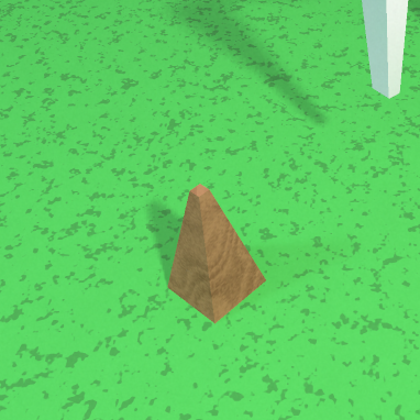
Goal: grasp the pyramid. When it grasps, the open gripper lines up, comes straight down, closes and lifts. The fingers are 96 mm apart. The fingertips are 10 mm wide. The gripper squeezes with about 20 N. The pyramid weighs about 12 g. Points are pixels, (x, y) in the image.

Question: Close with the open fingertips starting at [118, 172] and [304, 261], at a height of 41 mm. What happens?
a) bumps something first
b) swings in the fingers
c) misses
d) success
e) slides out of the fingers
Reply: d
